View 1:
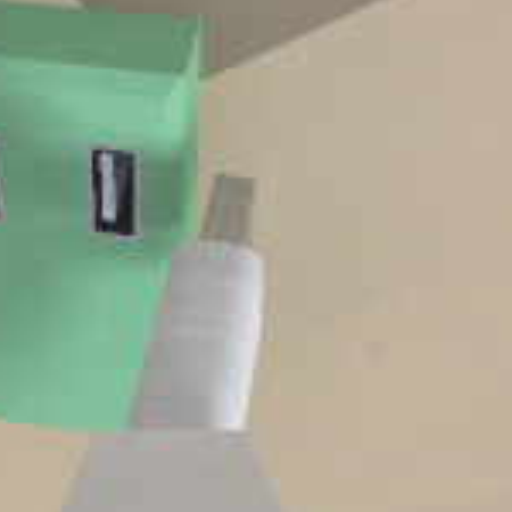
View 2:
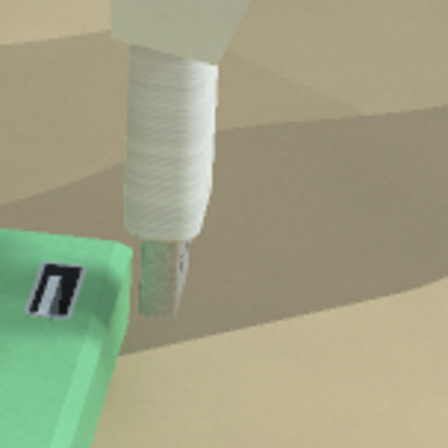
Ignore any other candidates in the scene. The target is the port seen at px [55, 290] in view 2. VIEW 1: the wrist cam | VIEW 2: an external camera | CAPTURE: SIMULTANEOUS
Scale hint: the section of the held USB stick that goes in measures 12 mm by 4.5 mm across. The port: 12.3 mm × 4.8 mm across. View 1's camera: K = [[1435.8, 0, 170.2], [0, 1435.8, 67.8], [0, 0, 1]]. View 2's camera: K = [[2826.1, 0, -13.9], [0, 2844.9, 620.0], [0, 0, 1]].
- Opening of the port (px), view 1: x=114, y=192
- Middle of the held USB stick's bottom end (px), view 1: x=234, y=215
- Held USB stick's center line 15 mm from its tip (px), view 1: x=212, y=314
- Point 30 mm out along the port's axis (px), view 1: x=50, y=392
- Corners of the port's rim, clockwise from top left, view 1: x=91, y=147, x=134, y=152, x=135, y=236, x=94, y=231
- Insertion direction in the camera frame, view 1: [0.17, -0.57, 0.80]
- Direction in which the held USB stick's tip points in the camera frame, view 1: [0.19, -0.60, 0.78]
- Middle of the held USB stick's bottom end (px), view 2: x=164, y=291
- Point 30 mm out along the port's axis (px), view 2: x=63, y=75
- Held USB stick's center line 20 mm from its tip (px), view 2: x=170, y=152
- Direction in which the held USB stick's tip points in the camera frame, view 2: [0.00, 0.77, 0.64]
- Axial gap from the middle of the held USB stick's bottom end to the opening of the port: 1.6 mm
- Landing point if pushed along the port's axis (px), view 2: x=163, y=302
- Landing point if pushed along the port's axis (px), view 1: x=236, y=206
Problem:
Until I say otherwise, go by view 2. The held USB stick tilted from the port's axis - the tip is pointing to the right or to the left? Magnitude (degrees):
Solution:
1 degree right
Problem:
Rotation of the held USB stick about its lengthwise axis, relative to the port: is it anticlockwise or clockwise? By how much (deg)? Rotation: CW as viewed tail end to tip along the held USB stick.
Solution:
0 degrees
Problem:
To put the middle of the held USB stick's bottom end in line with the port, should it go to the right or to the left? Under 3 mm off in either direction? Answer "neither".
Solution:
Left
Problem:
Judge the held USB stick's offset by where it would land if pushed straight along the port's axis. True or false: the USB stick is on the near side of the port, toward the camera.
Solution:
True
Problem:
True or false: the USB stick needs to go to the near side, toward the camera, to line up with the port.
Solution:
False
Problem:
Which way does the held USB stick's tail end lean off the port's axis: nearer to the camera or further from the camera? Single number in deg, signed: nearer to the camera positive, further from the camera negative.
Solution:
2
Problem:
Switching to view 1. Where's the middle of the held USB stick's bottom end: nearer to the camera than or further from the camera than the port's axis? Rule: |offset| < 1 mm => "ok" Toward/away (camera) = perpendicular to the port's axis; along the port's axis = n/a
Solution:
Nearer
